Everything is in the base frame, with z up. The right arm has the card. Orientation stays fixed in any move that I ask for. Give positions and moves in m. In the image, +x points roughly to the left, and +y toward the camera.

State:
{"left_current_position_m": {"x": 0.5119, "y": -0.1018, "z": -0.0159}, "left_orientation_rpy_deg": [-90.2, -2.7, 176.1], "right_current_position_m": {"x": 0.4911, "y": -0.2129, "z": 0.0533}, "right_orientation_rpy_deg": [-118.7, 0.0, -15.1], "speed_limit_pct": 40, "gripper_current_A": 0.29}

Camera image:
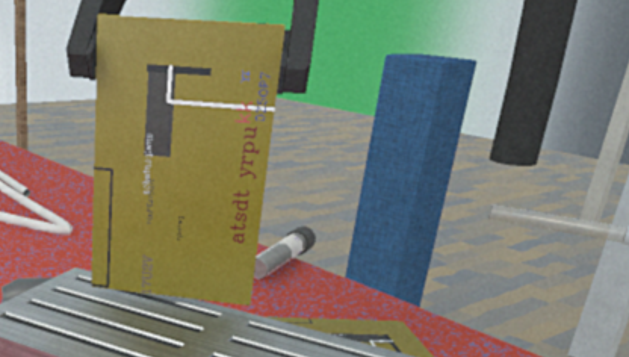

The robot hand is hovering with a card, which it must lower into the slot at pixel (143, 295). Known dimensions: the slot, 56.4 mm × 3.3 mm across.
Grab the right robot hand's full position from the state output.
{"x": 0.4911, "y": -0.2129, "z": 0.0533}
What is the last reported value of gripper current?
0.29 A
